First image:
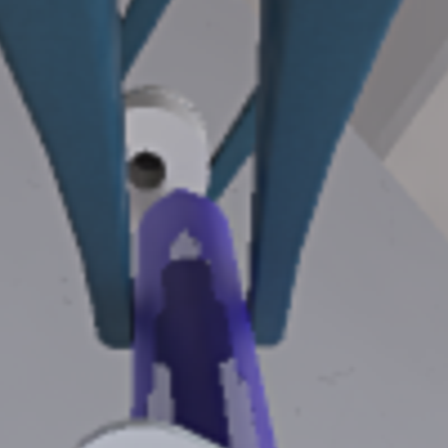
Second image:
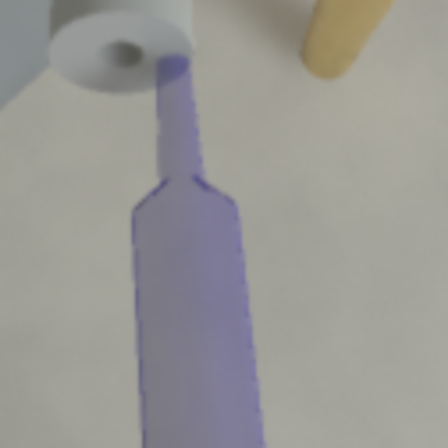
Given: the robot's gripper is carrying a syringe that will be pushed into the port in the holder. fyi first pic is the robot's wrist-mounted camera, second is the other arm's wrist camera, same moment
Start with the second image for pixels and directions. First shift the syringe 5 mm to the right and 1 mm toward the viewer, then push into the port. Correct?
Not yet. That move goes the wrong way. Tilt the syringe's rear end 2 degrees to the left, pivoting on its tip. Shift the syringe 5 mm to the left and 1 mm toward the viewer. Then push it straight in.

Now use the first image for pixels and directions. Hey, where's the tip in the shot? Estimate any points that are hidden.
(180, 202)

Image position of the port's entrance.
(146, 171)

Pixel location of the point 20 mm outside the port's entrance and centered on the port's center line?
(140, 203)

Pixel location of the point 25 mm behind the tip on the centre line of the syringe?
(185, 256)

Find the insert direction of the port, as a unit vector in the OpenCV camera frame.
[0.00, -0.31, 0.95]

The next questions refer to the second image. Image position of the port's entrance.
(120, 54)

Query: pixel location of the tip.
(172, 63)

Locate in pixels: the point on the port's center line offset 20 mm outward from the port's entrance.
(120, 229)

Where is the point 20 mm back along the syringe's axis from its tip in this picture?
(186, 239)

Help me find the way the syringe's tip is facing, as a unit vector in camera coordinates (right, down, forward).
[-0.04, -0.79, 0.61]

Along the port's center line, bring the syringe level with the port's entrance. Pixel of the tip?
(172, 60)

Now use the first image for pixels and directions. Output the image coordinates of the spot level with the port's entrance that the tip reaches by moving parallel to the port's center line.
(180, 201)
